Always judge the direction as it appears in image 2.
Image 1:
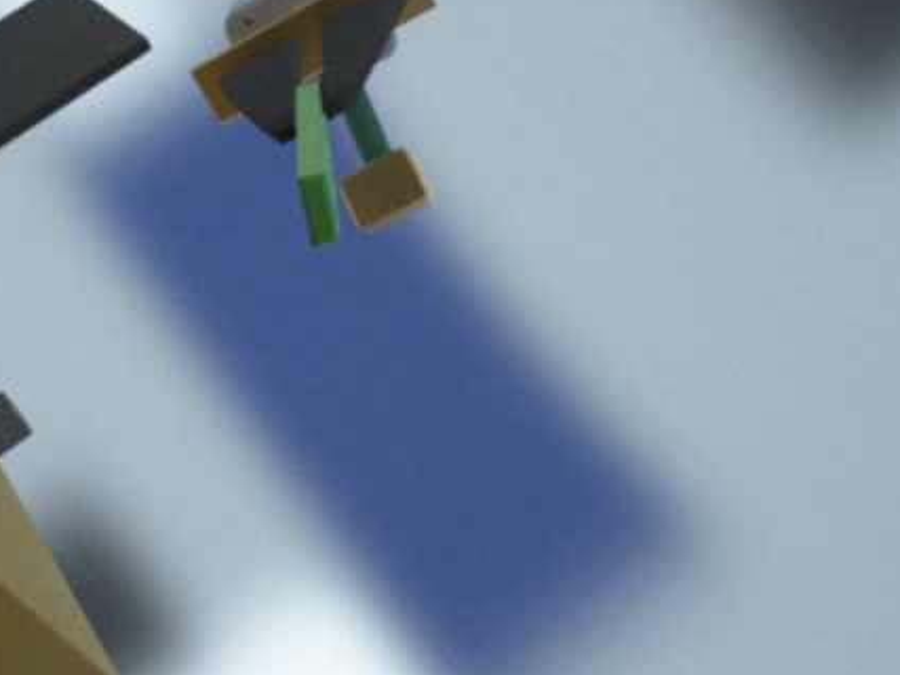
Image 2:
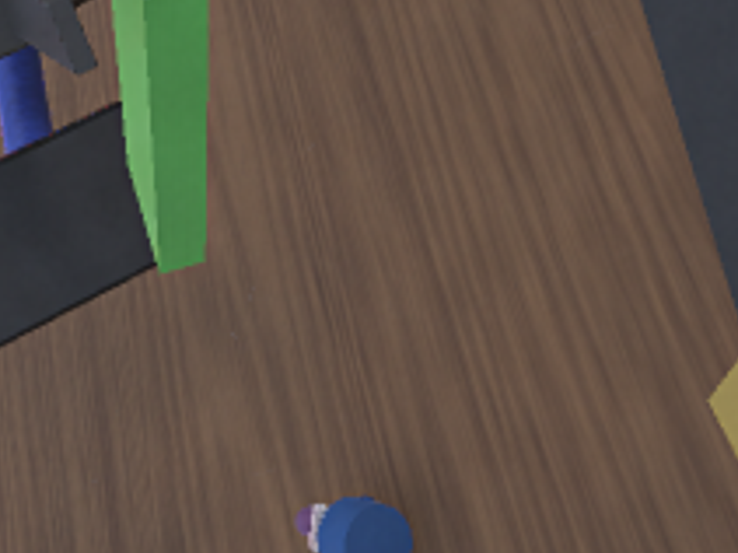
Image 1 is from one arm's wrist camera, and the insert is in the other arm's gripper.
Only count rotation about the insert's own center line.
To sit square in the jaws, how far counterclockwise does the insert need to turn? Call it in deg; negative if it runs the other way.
-17
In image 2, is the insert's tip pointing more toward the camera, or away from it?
away
